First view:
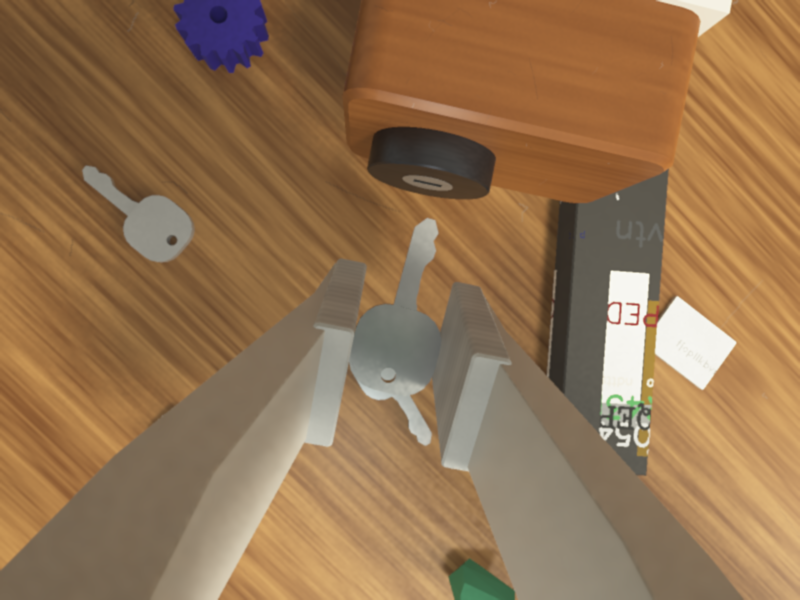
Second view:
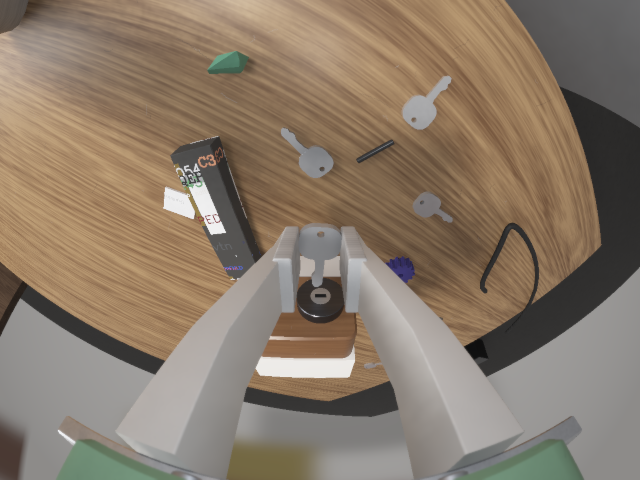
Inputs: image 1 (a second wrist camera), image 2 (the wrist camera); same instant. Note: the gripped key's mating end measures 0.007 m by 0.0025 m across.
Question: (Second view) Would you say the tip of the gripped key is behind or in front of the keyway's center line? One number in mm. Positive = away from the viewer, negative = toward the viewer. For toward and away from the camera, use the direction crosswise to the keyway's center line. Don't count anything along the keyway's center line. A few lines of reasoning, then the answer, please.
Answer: The second view: tip at [316, 285], keyway at [320, 295]
The first view: tip at [430, 219], keyway at [427, 183]
Let g be the gap along the axis, d the offset away from the second view's camera, and s the offset to the right in the second view
s ≈ -2.8 mm
In the second view it looks 6.6 mm out along the axis: 0.58 g + 0.82 d + 0.01 s = 6.6
In the first view it looks 8.9 mm out along the axis: 0.97 g + 0.22 d - 0.02 s = 8.9
Solving: g = 8.7 mm, d = 1.9 mm
Answer: 1.9

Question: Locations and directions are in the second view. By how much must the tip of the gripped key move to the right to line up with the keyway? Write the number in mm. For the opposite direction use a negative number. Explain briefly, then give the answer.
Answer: Tip at [316, 285], keyway at [320, 295]
Gap along the axis ≈ 8.6 mm
Pushed straight in, it lands at [316, 293]
Its miss has a component of 4.3 px to the left
Scale that way ≈ 1.54 px/mm
Offset = 4.3 / 1.54 = 2.8 mm
Answer: 2.8

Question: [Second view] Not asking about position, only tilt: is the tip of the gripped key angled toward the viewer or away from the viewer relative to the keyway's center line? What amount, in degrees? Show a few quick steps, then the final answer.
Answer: If it were straight, the gripped key would be seen about 38° from end-on
It's seen about 41° from end-on
Its back end leans 41 - 38 = 3° away from the viewer, so its tip points toward the viewer
Answer: 3 degrees toward

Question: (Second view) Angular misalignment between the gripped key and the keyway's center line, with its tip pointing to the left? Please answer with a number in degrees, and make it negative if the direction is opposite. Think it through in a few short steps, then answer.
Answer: Tip at [316, 285]
30 mm back along its center line: [319, 249]
If it were straight, that would be at [315, 251]
The difference has a component of 3.8 px to the right
At about 1.84 px/mm, that's 3.8 / 1.84 = 2.1 mm
Its back end leans asin(2.1 / 30) = 4° that way, so its tip points to the left
Answer: 4
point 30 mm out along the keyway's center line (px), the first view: [404, 298]
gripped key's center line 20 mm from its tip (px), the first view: [410, 294]
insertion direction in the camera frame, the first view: [0.19, -0.98, 0.01]
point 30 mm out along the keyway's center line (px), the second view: [320, 264]
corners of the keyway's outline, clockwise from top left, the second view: [314, 294], [326, 294], [326, 297], [314, 297]
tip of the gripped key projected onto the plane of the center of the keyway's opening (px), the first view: [437, 187]
